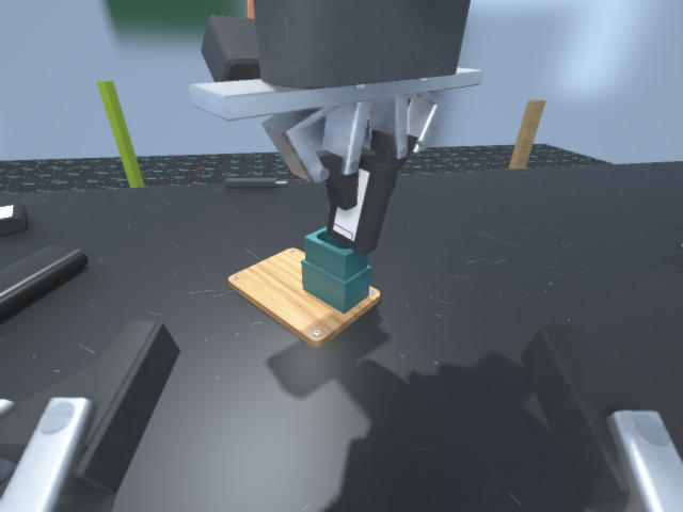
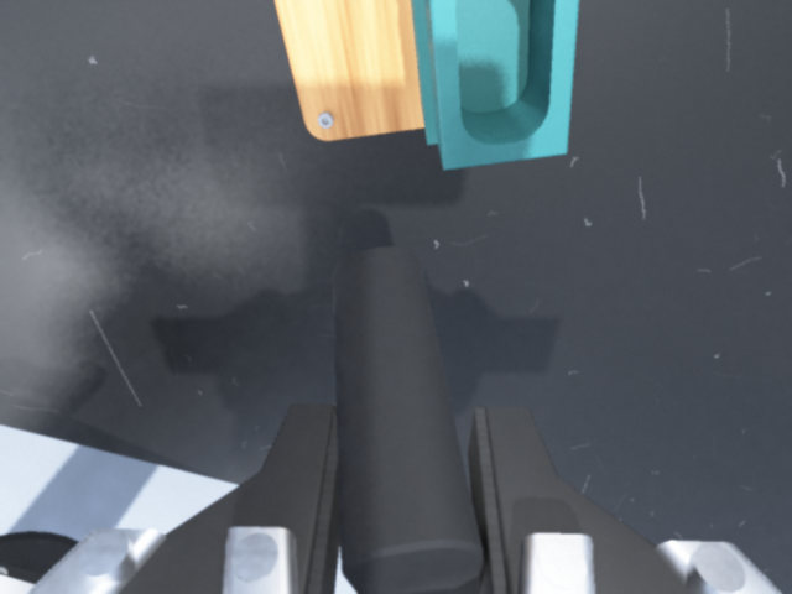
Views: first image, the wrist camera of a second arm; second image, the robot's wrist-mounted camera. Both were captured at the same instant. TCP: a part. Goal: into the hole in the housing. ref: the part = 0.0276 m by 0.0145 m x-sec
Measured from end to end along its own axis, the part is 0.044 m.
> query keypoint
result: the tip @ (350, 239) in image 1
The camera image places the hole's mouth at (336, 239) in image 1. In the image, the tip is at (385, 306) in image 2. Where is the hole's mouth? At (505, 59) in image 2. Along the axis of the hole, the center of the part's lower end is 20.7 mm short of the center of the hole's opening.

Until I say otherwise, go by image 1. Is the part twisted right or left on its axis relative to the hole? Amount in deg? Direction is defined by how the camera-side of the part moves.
1° right

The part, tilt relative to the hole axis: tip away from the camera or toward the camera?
Away

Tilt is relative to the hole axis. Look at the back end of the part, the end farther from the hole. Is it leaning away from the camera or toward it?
Toward it

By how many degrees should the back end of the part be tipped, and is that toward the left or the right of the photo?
9°, toward the left.

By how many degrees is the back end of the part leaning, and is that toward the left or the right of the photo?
9°, toward the right.

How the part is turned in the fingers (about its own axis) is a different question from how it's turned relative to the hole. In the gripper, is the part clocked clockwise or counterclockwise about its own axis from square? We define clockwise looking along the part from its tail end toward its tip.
Counterclockwise

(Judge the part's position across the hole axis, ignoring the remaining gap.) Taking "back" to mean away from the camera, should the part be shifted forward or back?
back

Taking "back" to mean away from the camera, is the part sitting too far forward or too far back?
too far forward
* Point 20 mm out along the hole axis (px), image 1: (336, 210)
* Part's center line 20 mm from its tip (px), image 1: (358, 203)
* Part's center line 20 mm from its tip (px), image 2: (398, 407)
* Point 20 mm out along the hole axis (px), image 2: (533, 98)
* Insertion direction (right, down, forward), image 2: [-0.02, -0.62, 0.78]
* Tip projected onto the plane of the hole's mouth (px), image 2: (385, 242)
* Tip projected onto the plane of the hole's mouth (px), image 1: (349, 273)
